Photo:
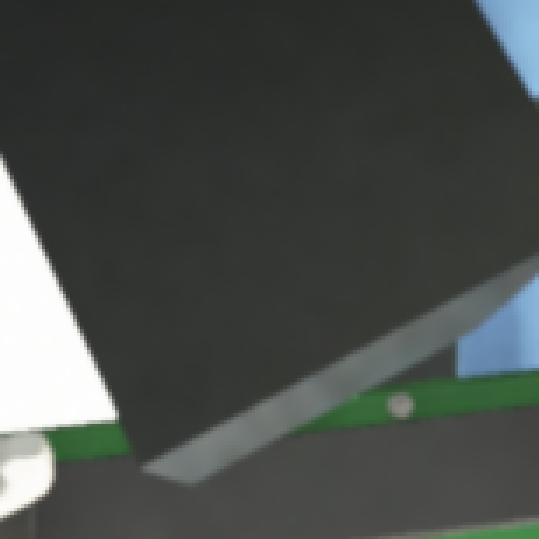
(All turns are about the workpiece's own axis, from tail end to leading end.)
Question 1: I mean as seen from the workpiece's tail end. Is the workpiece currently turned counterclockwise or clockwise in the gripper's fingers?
counterclockwise

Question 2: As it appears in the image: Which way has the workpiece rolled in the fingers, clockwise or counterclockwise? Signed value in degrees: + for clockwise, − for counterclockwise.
-27
